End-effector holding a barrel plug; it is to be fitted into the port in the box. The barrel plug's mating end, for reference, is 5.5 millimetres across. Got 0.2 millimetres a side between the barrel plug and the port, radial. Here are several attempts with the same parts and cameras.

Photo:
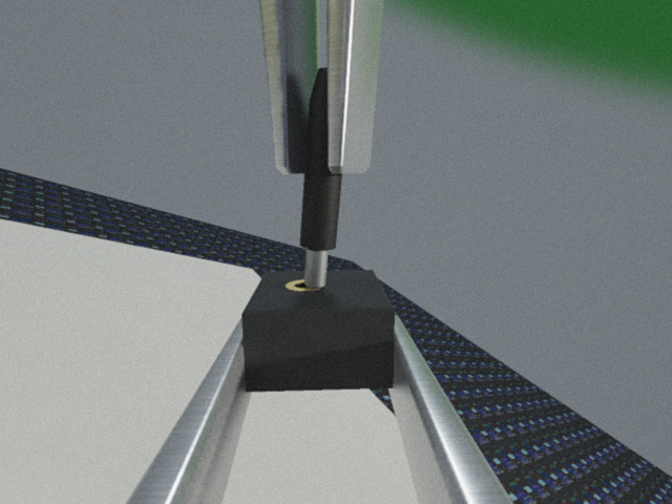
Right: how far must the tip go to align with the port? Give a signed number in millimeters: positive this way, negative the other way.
-2.5
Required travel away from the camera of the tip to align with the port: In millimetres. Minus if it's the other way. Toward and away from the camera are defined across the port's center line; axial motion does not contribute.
2.7
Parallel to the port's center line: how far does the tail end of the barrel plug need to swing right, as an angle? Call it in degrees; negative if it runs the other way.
-5
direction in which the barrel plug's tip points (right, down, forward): [-0.09, 0.97, 0.23]

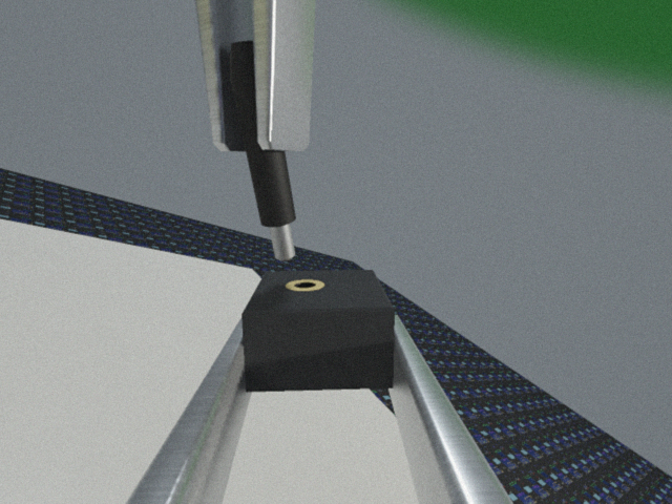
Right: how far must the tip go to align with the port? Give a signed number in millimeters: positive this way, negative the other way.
5.0
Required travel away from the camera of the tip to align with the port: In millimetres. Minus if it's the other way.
-3.9
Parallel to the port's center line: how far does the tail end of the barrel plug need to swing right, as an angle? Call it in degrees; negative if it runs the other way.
8
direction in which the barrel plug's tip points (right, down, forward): [0.12, 0.90, 0.42]

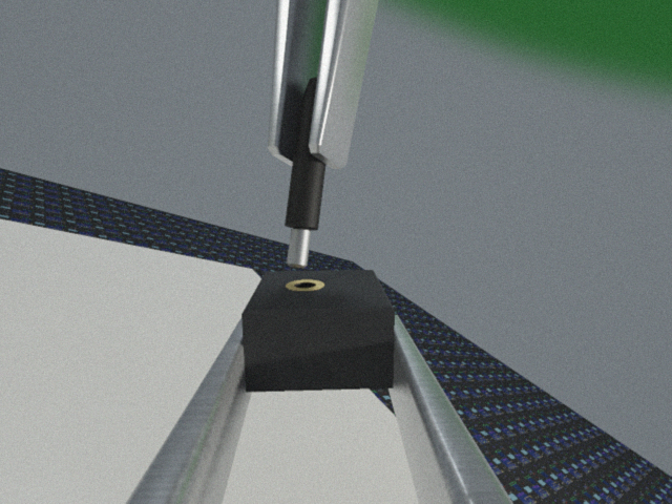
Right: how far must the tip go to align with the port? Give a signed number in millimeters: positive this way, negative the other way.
2.2
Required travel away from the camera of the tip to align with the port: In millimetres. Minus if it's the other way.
-2.8
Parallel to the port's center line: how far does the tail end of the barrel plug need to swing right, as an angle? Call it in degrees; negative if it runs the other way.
-9
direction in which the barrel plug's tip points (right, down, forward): [-0.12, 0.99, -0.08]
